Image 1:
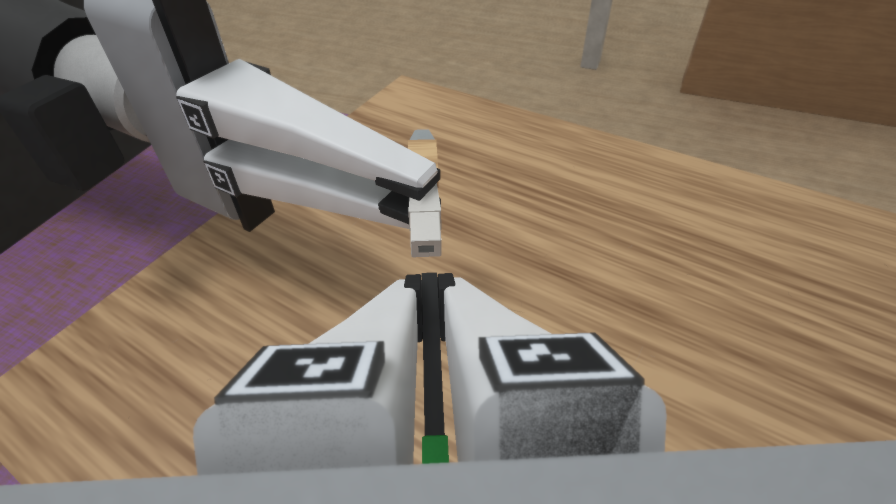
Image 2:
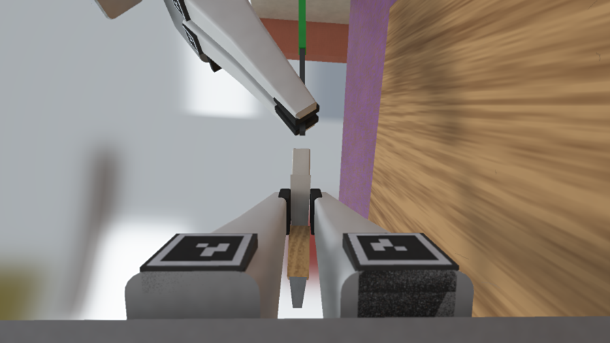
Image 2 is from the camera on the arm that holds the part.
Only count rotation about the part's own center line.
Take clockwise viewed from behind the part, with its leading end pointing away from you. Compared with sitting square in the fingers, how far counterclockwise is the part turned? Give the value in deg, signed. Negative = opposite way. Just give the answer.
0.0
